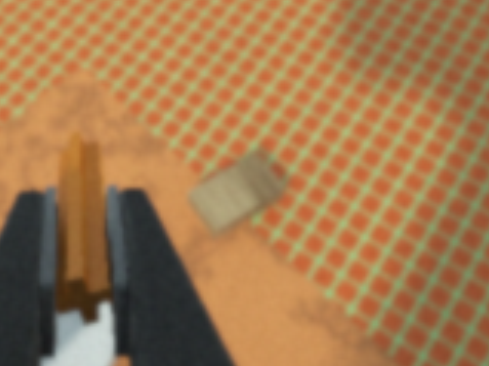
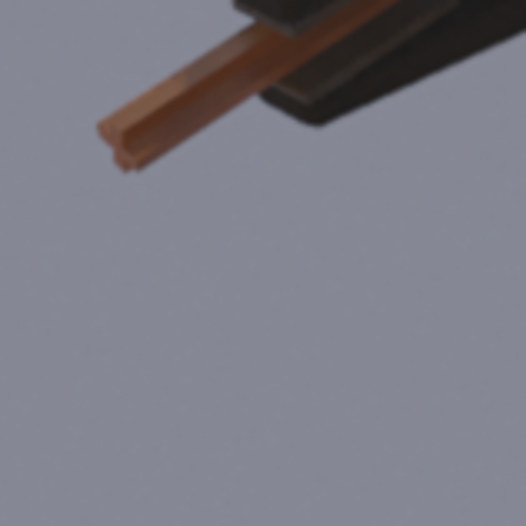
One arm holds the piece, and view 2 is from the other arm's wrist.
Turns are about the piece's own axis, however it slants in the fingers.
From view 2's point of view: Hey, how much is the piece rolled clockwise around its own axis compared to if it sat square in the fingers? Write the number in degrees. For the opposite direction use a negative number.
17
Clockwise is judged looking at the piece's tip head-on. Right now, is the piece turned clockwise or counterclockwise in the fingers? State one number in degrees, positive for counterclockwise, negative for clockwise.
-17
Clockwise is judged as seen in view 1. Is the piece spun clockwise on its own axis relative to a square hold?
No
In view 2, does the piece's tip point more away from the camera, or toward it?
Toward
